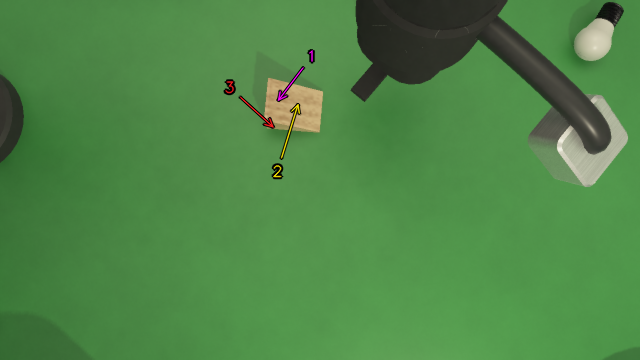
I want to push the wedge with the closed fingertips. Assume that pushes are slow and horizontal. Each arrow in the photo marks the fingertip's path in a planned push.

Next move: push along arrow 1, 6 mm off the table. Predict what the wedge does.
It slides, and turns counterclockwise by about 35° (seen from above).

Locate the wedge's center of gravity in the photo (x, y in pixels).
(287, 106)
